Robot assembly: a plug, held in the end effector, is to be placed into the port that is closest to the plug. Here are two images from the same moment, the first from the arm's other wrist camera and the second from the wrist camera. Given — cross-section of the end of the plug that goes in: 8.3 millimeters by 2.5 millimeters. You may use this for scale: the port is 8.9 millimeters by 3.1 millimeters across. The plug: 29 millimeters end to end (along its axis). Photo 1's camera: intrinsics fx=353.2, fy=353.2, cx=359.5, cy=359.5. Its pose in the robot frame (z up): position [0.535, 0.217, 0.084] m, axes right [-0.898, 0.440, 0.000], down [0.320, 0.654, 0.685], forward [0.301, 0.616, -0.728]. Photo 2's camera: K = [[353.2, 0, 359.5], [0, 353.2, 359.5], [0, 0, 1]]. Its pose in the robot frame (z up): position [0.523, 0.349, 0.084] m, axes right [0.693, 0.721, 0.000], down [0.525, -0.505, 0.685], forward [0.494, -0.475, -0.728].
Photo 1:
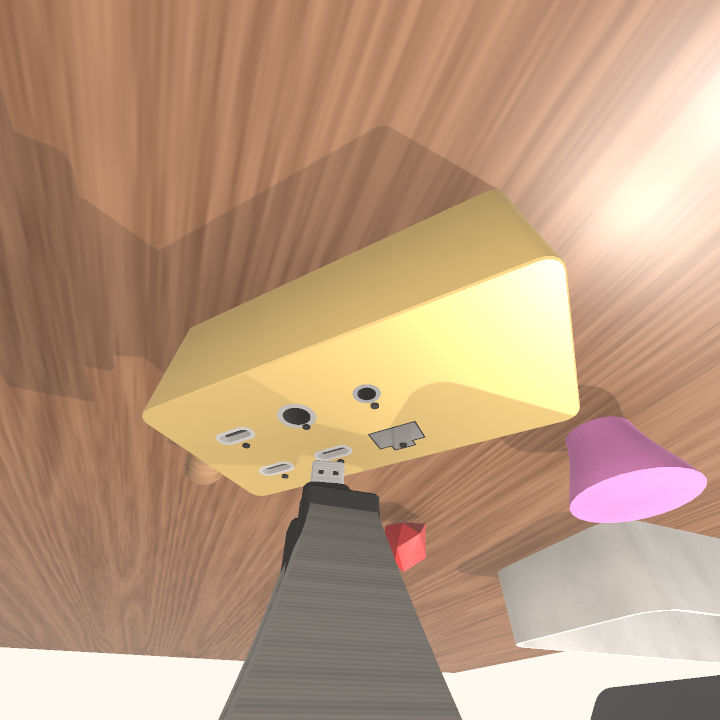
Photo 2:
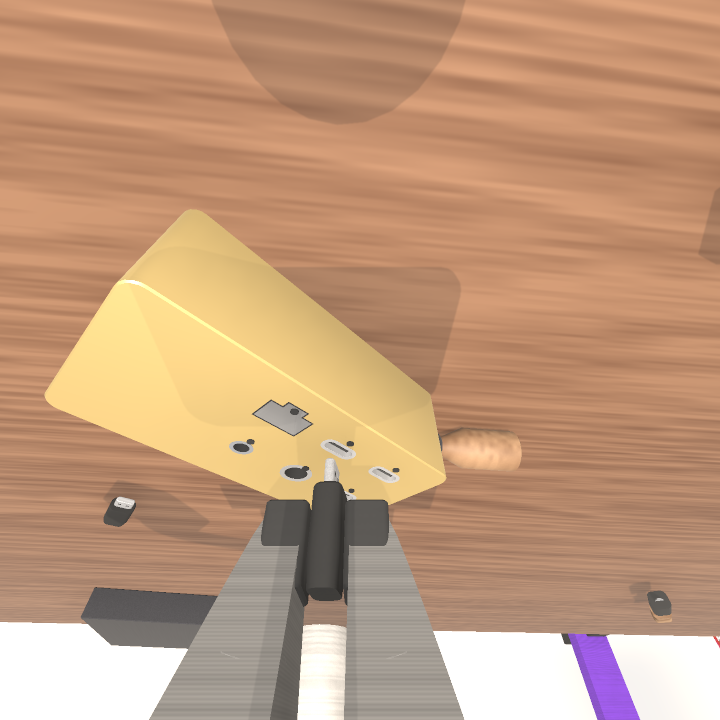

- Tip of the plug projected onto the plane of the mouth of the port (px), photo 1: (329, 449)
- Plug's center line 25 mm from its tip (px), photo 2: (325, 574)
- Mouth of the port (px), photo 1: (333, 453)
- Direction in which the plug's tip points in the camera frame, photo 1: [0.00, -0.69, 0.73]
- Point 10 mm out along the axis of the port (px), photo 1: (330, 488)
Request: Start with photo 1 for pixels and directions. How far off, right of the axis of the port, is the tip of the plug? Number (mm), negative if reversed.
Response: -1.0
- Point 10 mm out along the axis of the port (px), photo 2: (336, 485)
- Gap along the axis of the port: 4.0 mm
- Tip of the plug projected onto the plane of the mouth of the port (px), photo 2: (333, 452)
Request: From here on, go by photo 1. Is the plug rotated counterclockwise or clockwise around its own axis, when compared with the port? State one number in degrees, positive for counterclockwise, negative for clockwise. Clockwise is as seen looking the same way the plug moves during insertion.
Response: -36
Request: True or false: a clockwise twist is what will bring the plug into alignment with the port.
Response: False
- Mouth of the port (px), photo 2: (338, 449)
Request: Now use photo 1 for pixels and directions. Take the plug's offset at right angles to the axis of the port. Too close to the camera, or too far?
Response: Too close.
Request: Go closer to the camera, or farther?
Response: Farther.
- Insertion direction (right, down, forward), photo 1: [0.00, -0.69, 0.73]
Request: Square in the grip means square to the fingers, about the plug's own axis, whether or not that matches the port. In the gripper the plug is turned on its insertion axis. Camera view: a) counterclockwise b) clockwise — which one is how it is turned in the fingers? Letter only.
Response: a
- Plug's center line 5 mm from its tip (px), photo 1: (327, 481)
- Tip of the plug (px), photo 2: (332, 465)
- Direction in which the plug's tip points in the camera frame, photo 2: [0.00, -0.69, 0.73]
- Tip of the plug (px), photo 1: (328, 463)
